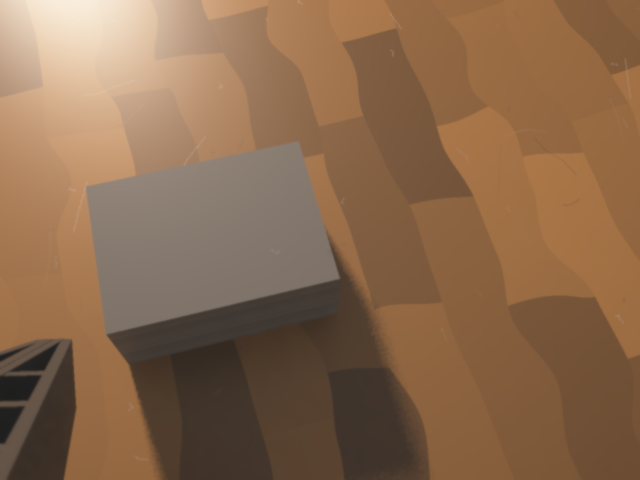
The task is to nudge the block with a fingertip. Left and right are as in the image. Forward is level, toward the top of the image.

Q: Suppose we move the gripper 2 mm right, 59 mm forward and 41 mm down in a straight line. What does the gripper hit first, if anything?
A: The block
